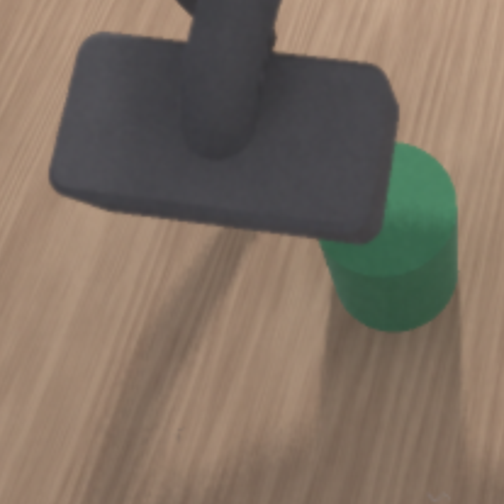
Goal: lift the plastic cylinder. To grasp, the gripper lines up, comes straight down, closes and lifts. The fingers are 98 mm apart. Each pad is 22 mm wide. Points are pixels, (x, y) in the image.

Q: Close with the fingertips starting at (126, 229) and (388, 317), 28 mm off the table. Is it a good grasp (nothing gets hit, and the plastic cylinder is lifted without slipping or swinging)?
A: No
